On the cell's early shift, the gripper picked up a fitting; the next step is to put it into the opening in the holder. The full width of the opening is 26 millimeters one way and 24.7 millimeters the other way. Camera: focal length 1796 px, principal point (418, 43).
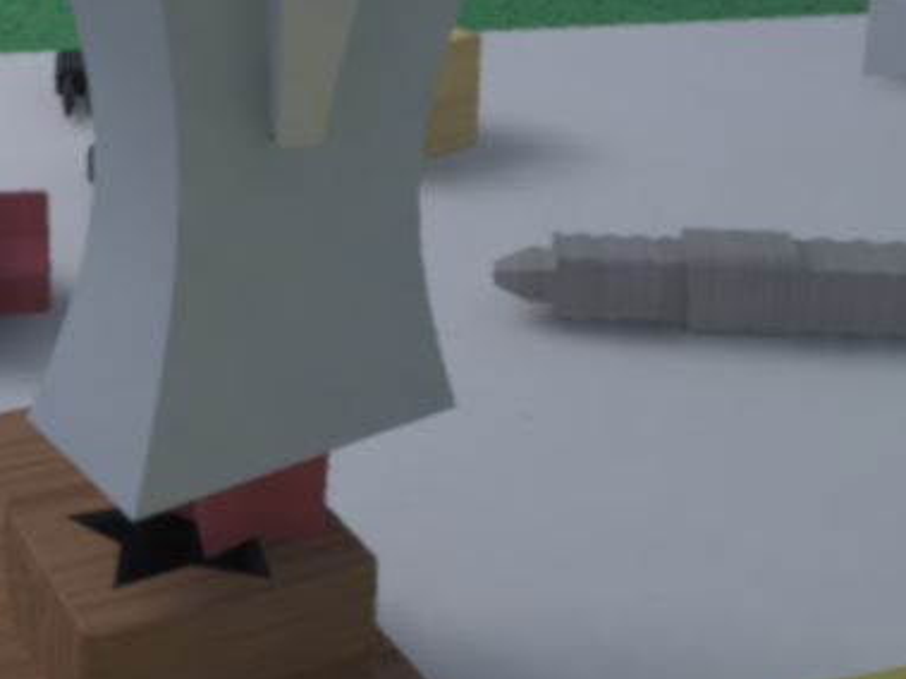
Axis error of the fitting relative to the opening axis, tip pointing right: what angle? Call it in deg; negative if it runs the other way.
-2
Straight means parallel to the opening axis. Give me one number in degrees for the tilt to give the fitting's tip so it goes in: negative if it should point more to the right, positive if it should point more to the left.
-2°
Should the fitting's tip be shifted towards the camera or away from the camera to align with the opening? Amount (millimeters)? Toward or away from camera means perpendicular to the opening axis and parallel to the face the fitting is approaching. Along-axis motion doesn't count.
towards, 3.4 mm
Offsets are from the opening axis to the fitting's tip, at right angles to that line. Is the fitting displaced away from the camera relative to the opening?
Yes
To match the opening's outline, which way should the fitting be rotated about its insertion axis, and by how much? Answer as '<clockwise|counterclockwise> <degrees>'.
clockwise 11
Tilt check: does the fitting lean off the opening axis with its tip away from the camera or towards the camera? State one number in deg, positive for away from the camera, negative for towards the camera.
5
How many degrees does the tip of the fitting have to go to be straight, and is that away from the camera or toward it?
5°, toward the camera
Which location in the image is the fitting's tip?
(241, 505)
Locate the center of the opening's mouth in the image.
(187, 528)
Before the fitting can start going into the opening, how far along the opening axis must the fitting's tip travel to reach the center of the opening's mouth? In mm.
1.0 mm
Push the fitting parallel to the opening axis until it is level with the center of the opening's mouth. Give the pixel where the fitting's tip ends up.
(241, 512)
